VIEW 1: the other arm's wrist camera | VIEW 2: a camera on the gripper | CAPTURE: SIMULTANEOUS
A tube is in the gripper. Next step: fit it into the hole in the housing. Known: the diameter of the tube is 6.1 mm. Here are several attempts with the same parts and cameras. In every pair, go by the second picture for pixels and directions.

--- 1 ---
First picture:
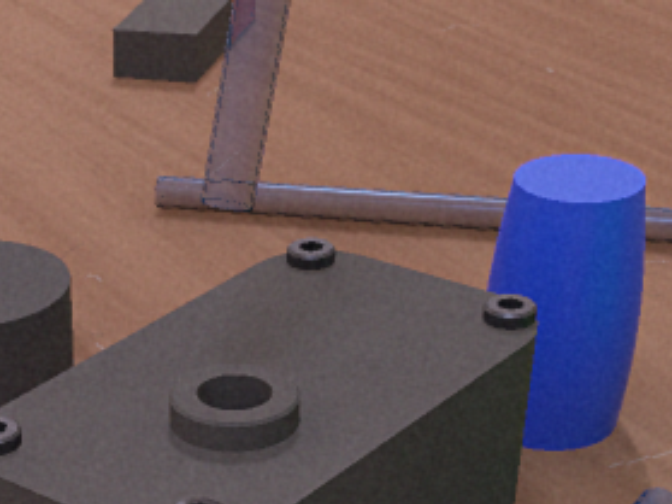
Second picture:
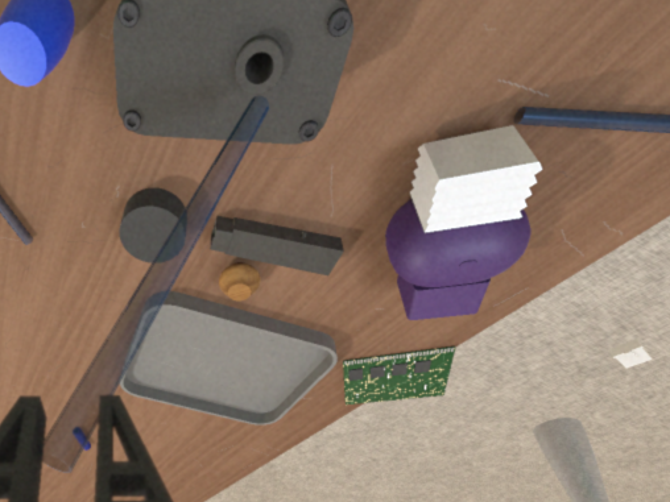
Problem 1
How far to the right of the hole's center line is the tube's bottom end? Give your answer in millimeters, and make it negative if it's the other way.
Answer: -0.7
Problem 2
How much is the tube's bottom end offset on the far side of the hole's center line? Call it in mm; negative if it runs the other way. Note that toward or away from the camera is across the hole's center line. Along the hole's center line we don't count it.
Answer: 1.7
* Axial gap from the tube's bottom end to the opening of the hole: 23.0 mm

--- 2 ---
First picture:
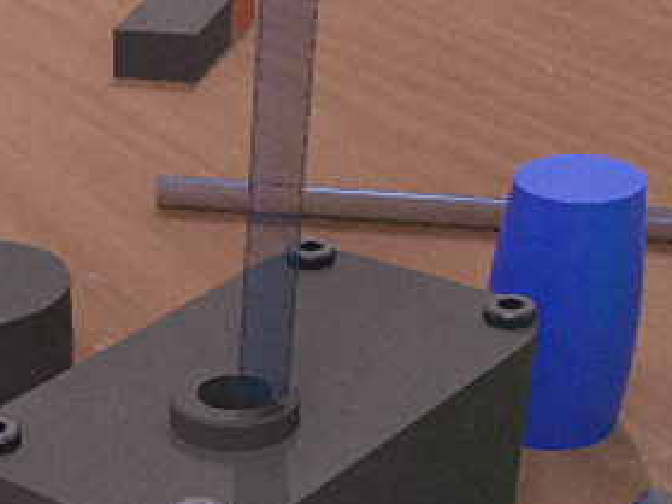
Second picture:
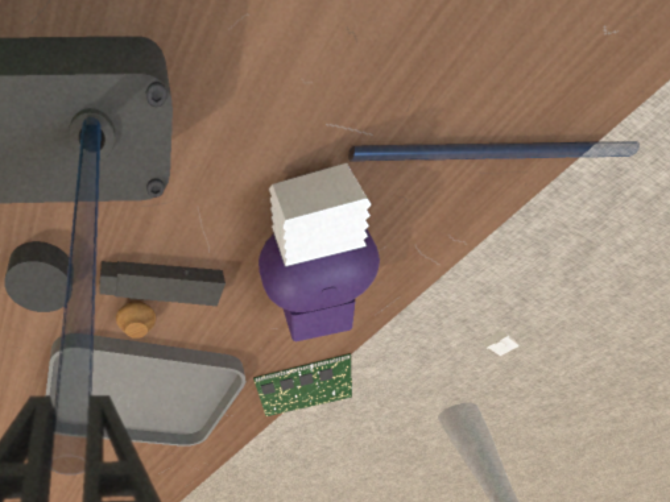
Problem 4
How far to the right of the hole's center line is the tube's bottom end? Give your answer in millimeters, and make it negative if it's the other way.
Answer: -0.4
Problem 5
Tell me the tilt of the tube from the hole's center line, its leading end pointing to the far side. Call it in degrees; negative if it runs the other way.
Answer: 3
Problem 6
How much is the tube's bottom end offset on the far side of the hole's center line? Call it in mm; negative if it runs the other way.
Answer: -4.6
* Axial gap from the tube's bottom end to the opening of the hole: 2.0 mm

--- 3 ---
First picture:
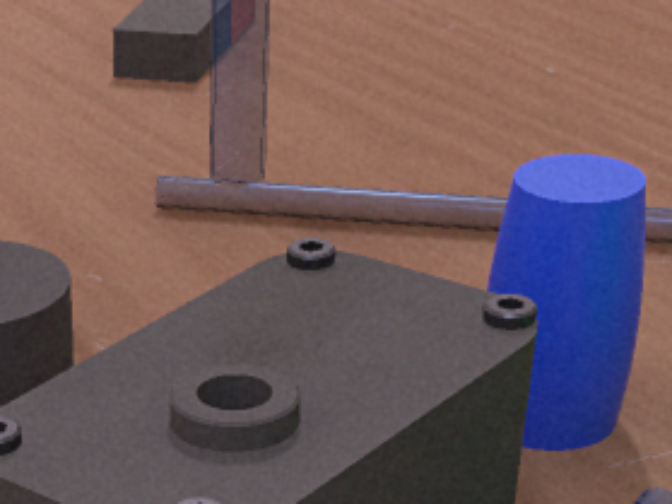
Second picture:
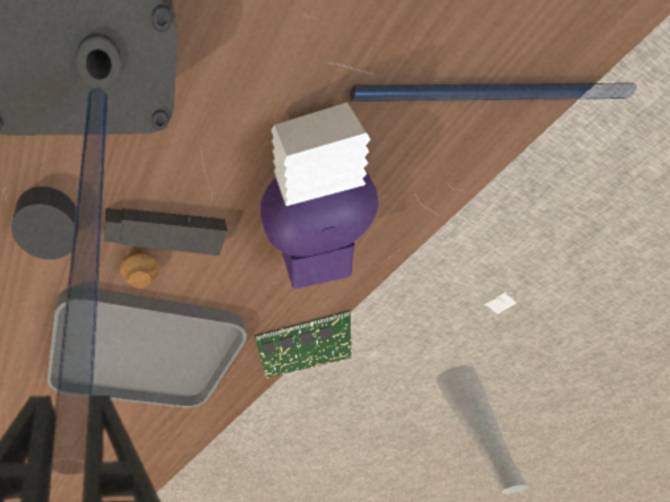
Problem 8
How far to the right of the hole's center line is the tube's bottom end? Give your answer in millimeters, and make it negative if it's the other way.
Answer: 0.7
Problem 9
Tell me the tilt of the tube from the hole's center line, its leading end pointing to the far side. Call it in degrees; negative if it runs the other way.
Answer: 0
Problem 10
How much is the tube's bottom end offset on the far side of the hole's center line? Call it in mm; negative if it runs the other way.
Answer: -0.5
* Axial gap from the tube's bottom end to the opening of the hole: 27.2 mm
